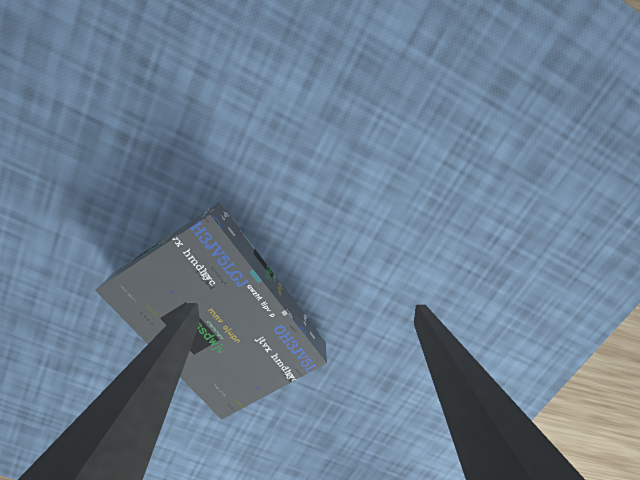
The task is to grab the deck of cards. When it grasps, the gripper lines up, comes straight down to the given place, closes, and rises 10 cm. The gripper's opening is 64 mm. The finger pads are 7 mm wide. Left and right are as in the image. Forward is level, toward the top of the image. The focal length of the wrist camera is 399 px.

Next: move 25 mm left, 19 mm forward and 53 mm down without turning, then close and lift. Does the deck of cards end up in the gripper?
No

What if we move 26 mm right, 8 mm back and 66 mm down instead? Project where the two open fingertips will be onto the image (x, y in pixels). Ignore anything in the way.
(295, 247) and (434, 249)

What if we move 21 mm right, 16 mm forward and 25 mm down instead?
(276, 230) and (463, 232)

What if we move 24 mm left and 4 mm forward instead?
(114, 300) and (335, 302)

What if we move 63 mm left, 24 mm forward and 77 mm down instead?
(95, 174) and (239, 177)

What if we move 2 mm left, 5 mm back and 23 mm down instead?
(212, 288) and (393, 290)

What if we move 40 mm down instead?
(225, 256) and (390, 258)

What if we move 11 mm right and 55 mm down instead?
(258, 242) and (408, 243)

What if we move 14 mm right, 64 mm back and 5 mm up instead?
(256, 479) and (441, 477)
